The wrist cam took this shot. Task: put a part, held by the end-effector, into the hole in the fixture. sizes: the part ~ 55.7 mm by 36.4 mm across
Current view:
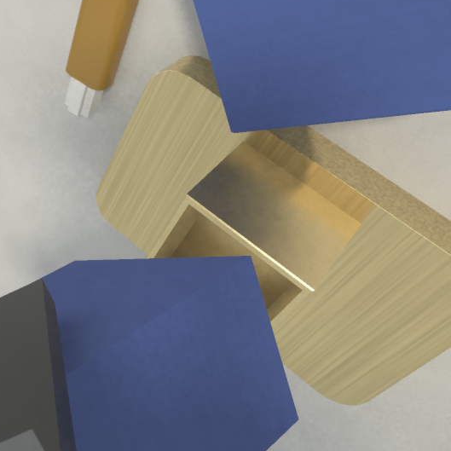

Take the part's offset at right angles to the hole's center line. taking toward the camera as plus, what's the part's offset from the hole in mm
+30 mm
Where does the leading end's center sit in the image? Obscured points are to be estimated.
[173, 328]
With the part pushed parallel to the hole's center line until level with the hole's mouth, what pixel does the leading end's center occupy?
[247, 243]
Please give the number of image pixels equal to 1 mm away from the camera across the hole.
2.2
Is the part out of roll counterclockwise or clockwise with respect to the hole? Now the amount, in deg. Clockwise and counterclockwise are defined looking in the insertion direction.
clockwise, 38 deg
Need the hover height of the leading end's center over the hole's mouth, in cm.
4.0 cm
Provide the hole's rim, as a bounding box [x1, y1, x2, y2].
[122, 204, 302, 381]
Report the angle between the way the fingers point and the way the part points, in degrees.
52 deg
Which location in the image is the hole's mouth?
[200, 299]
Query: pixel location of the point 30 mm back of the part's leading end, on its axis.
[85, 388]
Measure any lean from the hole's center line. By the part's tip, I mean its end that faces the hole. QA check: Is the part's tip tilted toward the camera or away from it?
The tip is tilted 3° away from the camera.
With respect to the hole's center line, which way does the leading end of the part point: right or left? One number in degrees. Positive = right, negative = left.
11
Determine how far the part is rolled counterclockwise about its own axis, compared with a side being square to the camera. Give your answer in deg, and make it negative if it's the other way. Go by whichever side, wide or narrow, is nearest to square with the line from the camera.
-28
